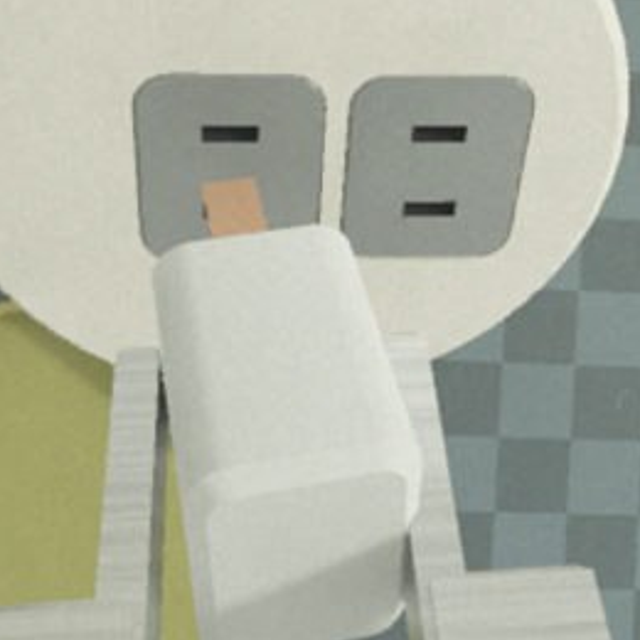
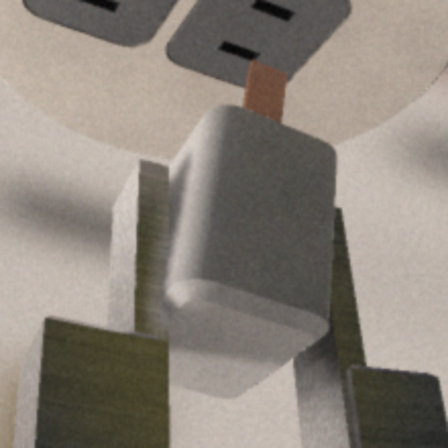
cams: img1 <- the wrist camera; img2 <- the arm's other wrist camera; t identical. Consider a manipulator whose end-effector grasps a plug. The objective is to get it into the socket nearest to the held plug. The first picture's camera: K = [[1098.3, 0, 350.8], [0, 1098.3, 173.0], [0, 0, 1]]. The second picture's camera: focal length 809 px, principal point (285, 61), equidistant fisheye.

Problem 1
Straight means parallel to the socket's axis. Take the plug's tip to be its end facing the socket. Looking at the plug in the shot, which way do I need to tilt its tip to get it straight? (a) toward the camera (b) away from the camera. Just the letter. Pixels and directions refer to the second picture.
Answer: a
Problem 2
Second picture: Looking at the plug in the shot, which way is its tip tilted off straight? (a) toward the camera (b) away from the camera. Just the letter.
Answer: b
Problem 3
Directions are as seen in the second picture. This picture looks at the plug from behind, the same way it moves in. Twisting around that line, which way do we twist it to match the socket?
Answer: Clockwise.
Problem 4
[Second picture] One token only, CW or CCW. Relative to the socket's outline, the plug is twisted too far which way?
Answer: CCW
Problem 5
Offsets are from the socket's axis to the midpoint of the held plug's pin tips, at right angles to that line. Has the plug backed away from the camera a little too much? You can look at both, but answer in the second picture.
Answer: Yes
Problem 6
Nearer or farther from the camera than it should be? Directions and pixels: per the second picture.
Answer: farther
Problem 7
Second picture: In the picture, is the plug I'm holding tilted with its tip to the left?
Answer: No
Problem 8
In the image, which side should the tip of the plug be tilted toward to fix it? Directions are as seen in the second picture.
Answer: Left
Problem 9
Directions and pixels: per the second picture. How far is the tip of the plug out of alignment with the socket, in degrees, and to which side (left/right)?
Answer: 6 degrees, right
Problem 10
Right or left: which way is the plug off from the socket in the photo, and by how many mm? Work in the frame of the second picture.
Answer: Left, 0.6 mm
